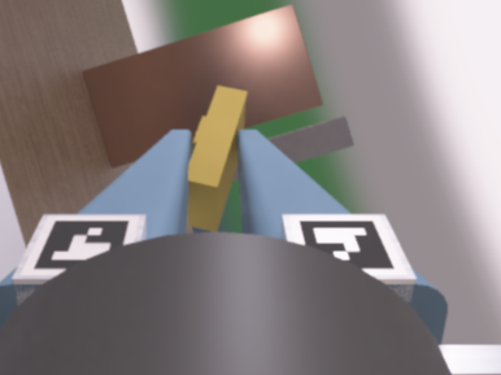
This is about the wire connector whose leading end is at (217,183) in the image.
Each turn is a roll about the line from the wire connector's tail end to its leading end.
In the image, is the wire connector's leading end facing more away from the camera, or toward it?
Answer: away
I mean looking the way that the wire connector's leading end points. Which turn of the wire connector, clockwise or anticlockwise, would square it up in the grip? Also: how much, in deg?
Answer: anticlockwise, 15°
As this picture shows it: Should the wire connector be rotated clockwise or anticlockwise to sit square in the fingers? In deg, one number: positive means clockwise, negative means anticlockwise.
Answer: -15
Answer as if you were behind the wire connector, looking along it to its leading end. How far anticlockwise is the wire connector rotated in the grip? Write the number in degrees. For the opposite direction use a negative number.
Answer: -15
